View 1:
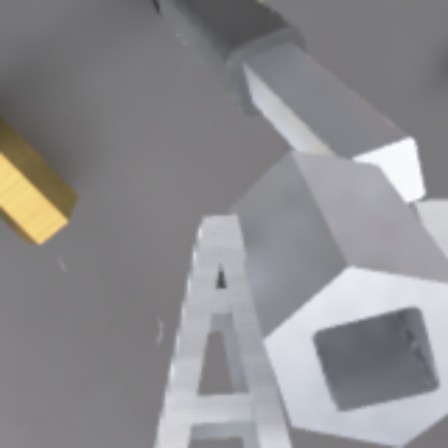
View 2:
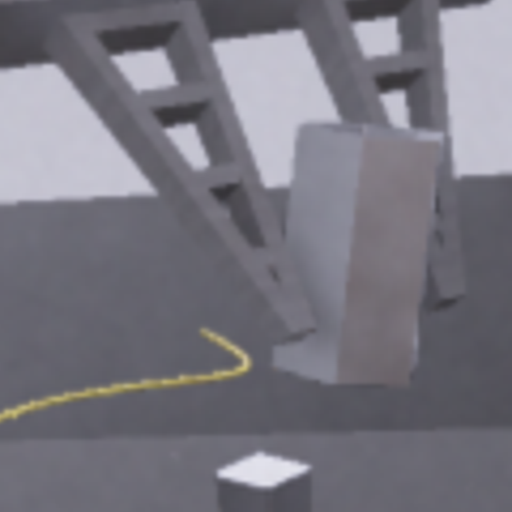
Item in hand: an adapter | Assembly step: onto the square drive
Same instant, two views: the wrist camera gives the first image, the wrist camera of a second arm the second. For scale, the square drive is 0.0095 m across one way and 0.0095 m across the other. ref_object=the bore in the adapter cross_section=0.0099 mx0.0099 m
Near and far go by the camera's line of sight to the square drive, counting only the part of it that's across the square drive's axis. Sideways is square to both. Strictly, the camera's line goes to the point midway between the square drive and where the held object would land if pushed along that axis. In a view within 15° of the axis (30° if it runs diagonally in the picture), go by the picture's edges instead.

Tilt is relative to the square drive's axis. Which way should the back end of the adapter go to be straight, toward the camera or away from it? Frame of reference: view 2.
Toward the camera, by 3°.
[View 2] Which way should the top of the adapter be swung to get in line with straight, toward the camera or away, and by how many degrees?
Toward the camera, 3°
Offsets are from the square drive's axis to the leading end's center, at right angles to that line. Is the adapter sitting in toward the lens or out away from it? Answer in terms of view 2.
out
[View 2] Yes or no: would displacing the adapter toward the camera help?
Yes
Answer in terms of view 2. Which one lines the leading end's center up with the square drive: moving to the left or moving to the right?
Left
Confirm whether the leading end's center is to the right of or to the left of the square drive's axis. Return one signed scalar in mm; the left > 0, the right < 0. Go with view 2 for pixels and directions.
-12
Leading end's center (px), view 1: (311, 223)
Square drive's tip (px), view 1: (384, 179)
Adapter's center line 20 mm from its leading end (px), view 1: (346, 296)
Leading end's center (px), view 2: (343, 368)
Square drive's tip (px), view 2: (262, 470)
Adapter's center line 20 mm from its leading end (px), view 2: (360, 226)
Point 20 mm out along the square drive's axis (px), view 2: (254, 329)
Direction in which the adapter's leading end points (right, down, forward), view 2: [-0.07, 0.97, 0.24]
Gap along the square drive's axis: 12 mm
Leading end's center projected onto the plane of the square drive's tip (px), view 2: (347, 448)
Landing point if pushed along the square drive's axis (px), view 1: (283, 186)
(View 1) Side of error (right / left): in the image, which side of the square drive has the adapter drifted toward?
Left
